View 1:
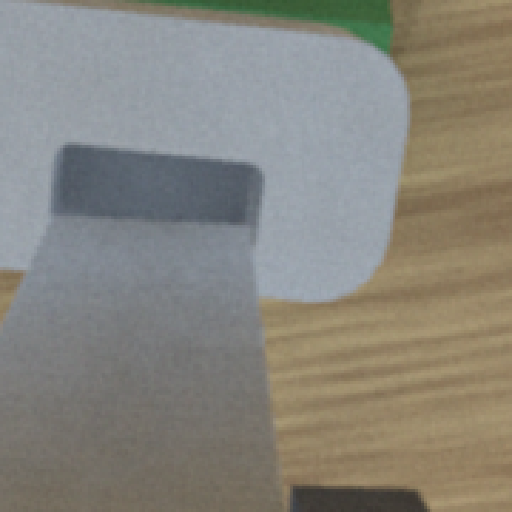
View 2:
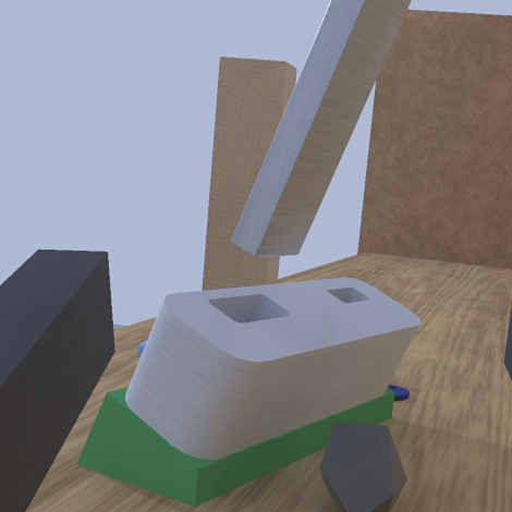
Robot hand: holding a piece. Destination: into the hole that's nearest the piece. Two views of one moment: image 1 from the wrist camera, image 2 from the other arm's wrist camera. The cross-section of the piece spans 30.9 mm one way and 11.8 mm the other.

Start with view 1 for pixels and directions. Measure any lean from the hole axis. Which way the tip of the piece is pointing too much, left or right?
It points too much to the right.
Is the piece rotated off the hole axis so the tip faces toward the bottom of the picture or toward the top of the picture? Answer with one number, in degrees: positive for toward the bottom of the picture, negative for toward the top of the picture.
-1.3
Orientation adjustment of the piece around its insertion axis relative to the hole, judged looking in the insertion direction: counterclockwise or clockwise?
clockwise
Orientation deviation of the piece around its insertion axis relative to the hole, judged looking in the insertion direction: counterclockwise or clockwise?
counterclockwise
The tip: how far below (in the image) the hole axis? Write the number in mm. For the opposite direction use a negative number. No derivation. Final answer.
4.8
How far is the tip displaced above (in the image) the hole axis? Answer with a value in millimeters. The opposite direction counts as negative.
-4.8
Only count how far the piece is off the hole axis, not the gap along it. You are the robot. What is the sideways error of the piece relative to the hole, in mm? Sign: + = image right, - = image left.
-1.1 mm
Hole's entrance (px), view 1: [155, 202]
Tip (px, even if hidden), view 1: [149, 256]
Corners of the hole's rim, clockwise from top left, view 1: [55, 141], [266, 164], [253, 261], [47, 238]
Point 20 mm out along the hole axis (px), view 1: [156, 223]
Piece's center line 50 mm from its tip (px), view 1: [135, 345]
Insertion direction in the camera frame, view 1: [0.00, -0.40, 0.92]
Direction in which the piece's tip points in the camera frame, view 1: [0.03, -0.42, 0.91]
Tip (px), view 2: [265, 249]
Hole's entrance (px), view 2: [251, 307]
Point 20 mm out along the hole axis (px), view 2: [272, 260]
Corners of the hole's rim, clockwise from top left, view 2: [205, 299], [263, 293], [293, 315], [237, 323]
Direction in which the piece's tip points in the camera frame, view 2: [-0.41, 0.87, 0.29]
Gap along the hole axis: 21.5 mm
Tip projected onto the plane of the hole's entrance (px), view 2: [242, 300]
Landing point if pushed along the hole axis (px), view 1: [149, 231]
